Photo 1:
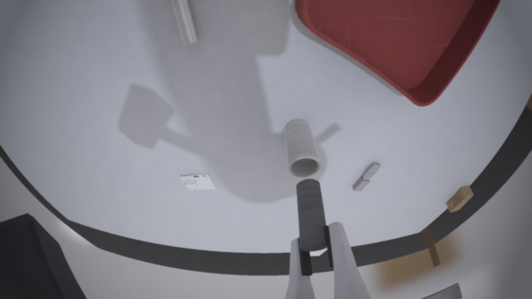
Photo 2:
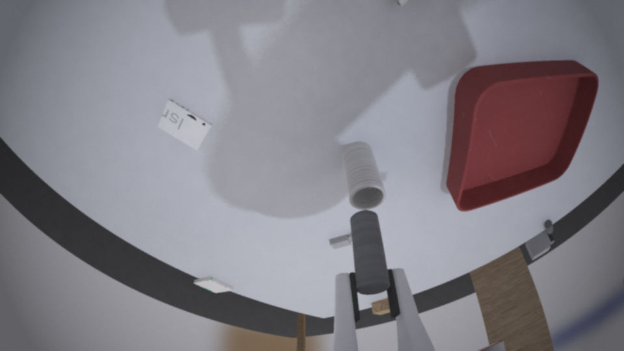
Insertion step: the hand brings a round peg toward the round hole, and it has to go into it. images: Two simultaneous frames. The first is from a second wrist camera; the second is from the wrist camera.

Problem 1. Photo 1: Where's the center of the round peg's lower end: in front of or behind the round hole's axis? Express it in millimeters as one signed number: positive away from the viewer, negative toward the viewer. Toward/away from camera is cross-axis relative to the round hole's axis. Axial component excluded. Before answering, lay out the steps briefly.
Photo 1: tip at x=308, y=185, round hole at x=304, y=167
Photo 2: tip at x=363, y=217, round hole at x=367, y=198
Let g be the gap along the axis, d the offset away from photo 1's camera, and s the offset to the right in photo 1
s ≈ 0.2 mm
In photo 1 it looks 10.8 mm out along the axis: 0.77 g + 0.63 d = 10.8
In photo 2 it looks -4.2 mm across the axis (right is positive): -0.79 d + 0.61 s = -4.2
Solving: g = 9.5 mm, d = 5.5 mm
Final answer: 5.5
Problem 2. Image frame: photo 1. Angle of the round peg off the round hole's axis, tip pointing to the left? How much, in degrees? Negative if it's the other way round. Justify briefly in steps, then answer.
Tip at x=308, y=185
30 mm back along its center line: x=312, y=230
If it were straight, that would be at x=315, y=230
The difference has a component of 2.1 px to the left
At about 1.9 px/mm, that's 2.1 / 1.9 = 1.1 mm
Its tail end leans asin(1.1 / 30) = 2° that way, so its tip points to the right
Final answer: -2
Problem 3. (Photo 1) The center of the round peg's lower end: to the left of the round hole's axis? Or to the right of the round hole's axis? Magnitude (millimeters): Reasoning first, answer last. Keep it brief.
Tip at x=308, y=185, round hole at x=304, y=167
Gap along the axis ≈ 9.5 mm
Pushed straight in, it lands at x=305, y=173
Its miss has a component of 0.3 px to the right
Scale that way ≈ 1.59 px/mm
Offset = 0.3 / 1.59 = 0.2 mm
Final answer: 0.2 mm right
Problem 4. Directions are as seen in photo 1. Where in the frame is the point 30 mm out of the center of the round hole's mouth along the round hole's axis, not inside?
x=311, y=210
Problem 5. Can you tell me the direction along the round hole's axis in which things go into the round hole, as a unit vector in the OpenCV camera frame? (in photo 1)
[0.00, -0.69, 0.72]
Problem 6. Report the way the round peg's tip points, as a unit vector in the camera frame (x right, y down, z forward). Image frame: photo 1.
[0.03, -0.70, 0.71]
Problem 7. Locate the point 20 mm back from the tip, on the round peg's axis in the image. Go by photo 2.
x=368, y=251
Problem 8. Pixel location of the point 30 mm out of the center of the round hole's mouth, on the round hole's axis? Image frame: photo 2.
x=378, y=247
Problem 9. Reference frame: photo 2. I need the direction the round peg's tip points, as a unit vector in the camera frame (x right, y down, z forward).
[0.03, -0.67, 0.74]
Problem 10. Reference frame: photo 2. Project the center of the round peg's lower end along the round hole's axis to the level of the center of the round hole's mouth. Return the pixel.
x=361, y=203
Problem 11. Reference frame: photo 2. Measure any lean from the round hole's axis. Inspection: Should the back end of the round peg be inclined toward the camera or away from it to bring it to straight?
The back end should be inclined 2° away from the camera.
